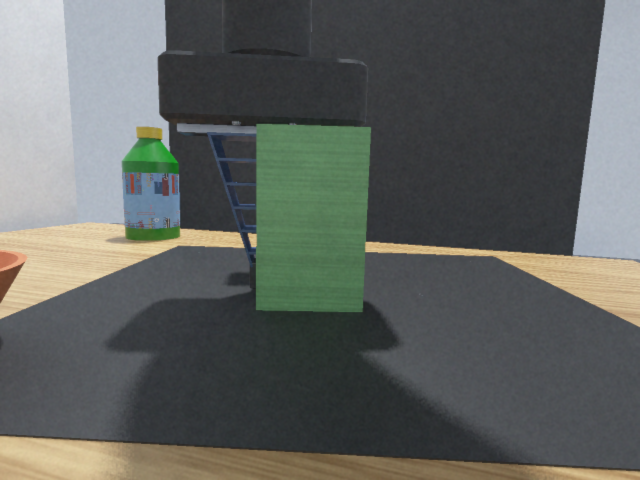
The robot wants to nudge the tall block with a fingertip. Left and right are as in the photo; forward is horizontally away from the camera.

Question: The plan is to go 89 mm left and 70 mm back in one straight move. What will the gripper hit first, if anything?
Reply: The tall block
